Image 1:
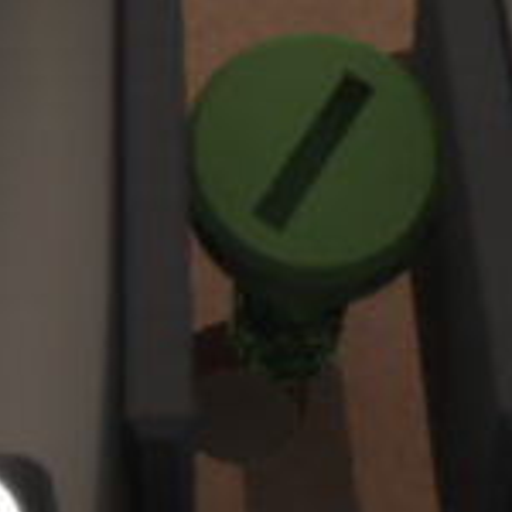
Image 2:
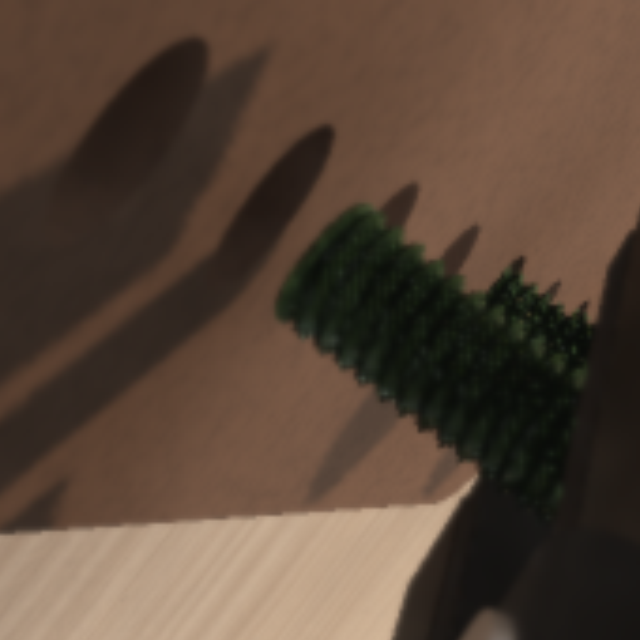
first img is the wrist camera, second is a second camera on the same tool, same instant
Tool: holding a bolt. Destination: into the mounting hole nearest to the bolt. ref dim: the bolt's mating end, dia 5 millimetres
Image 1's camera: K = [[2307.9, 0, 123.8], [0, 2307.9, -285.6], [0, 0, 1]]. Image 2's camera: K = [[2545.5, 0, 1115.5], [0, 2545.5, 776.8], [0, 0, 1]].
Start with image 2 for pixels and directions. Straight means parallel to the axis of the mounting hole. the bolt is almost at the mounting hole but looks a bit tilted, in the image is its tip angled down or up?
its tip is angled up.

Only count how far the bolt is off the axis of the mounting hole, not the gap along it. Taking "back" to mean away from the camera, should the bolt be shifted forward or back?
forward

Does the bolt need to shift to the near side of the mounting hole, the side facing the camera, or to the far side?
near

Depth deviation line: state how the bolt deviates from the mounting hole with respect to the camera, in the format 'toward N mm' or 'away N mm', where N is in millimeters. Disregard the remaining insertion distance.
away 3.0 mm
